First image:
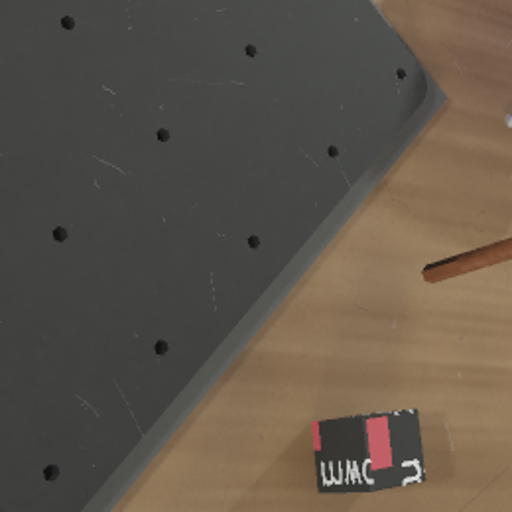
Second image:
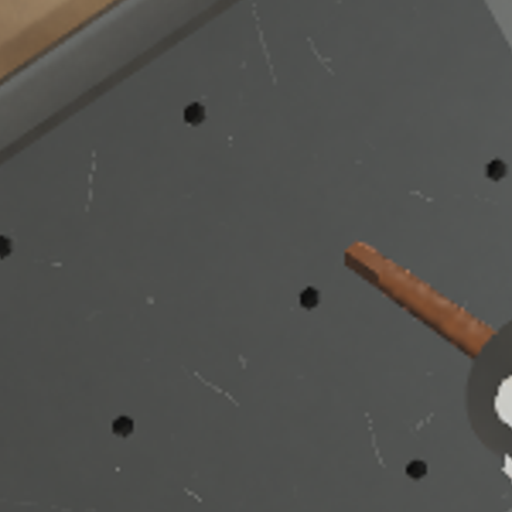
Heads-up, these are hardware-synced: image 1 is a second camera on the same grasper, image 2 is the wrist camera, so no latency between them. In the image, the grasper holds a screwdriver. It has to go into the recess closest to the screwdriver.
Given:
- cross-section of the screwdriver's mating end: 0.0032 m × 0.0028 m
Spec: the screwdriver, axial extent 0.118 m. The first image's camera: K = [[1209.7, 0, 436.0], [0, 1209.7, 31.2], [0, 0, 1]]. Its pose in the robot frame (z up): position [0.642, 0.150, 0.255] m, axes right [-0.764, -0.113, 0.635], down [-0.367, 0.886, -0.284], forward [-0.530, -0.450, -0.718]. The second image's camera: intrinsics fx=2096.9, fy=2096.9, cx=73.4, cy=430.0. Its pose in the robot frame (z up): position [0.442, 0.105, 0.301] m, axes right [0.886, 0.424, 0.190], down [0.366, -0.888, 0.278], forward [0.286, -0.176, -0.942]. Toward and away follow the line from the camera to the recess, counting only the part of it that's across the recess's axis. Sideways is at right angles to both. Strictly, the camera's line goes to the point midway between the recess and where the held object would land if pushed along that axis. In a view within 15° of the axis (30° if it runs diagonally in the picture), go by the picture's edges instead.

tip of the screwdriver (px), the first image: (428, 274)
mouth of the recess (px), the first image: (161, 347)
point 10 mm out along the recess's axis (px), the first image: (183, 342)
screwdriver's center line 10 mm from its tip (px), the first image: (465, 262)
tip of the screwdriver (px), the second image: (357, 255)
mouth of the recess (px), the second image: (195, 114)
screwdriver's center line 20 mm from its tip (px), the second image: (431, 308)
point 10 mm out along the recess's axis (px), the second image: (212, 123)
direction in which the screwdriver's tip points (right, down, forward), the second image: [-0.23, -0.33, 0.92]
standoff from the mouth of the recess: 86.3 mm
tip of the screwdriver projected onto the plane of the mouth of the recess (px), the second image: (163, 134)
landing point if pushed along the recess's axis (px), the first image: (177, 330)
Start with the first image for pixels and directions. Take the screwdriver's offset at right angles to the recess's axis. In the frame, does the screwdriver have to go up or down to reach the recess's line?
It has to go down in the frame.
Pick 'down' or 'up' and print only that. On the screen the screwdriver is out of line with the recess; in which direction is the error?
up
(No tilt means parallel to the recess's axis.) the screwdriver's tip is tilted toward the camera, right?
no
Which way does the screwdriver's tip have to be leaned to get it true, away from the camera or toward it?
Toward
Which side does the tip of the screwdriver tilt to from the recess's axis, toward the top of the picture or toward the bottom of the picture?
down
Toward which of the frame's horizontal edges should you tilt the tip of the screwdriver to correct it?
Toward the top edge
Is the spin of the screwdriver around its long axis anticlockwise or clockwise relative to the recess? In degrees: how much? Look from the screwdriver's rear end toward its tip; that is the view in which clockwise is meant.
Hard to tell from this view: somewhere between 15 degrees clockwise and 19 degrees anticlockwise. I'd look again from closer, or from another side.
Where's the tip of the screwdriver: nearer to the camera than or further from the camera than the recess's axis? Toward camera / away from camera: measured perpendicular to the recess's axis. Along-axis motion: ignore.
further
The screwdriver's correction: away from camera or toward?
Toward the camera.
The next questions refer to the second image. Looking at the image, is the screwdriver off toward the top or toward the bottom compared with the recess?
It's off toward the bottom of the image.
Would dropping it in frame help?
No
